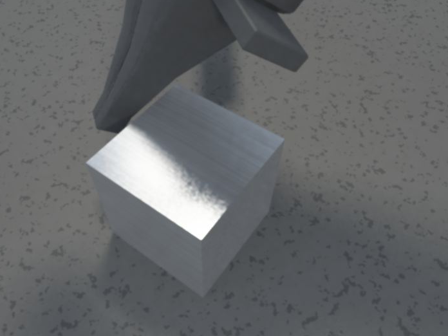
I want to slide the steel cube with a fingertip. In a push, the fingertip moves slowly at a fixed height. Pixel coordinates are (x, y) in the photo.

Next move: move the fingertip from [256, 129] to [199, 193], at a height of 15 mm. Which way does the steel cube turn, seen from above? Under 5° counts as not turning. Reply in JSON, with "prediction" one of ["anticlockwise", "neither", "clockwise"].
{"prediction": "neither"}
